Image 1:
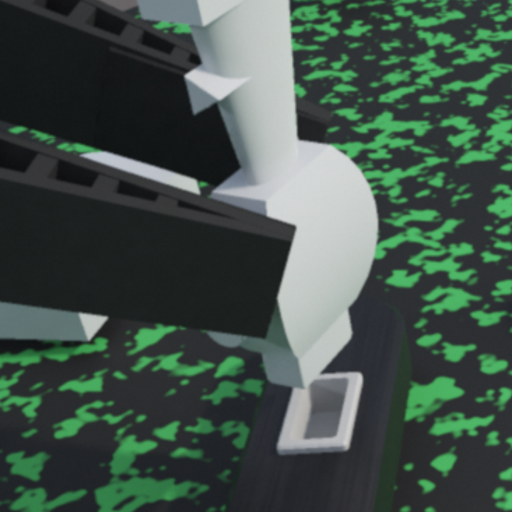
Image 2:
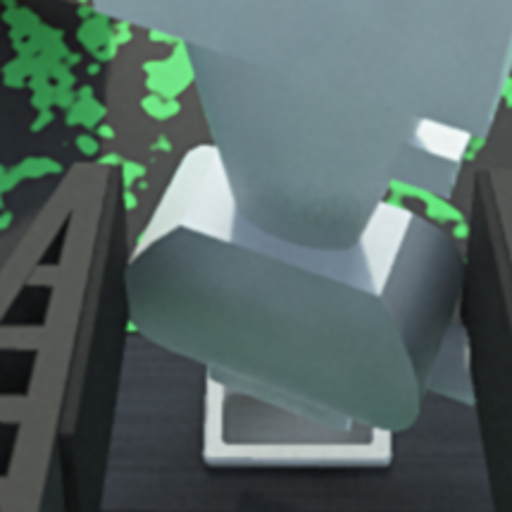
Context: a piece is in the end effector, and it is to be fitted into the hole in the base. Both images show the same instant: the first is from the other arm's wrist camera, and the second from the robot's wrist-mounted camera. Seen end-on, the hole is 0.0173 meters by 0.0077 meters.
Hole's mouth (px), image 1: (320, 407)
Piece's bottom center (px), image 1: (311, 359)
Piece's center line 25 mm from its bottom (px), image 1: (283, 221)
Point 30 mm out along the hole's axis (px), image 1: (282, 246)
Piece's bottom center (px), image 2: (288, 380)
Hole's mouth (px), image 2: (297, 411)
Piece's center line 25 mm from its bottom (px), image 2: (294, 267)
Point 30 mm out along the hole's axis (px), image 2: (298, 295)
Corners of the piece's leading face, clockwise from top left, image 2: (233, 330), (365, 379), (344, 432), (210, 380)
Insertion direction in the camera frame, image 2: [0.00, 0.56, 0.83]
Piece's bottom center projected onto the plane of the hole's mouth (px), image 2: (288, 410)
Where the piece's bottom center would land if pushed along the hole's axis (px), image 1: (321, 404)
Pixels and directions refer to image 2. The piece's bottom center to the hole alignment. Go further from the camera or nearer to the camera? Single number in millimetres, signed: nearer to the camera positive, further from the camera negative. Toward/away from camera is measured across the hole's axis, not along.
0
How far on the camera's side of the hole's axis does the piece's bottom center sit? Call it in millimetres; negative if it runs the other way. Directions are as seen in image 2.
0
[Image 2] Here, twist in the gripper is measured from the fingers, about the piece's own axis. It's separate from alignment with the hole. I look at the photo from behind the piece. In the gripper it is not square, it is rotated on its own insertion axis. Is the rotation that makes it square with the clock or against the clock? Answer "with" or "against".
against
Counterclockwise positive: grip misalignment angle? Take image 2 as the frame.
-21°
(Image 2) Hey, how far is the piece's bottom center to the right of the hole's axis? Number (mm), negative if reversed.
-1
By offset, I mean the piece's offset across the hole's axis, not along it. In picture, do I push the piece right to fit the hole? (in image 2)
Yes
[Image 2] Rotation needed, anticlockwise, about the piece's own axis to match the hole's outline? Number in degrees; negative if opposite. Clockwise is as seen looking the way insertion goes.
21
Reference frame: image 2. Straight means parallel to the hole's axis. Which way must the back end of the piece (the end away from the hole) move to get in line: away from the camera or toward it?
Toward it
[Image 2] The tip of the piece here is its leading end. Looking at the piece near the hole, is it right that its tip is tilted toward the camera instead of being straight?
Yes
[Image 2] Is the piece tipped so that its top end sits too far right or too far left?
right
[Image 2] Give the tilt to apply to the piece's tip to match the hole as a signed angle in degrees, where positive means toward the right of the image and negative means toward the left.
+2°
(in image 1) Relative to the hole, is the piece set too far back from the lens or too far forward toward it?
Too far back from the lens, 1 mm.
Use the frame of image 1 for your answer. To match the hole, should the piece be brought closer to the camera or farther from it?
Closer
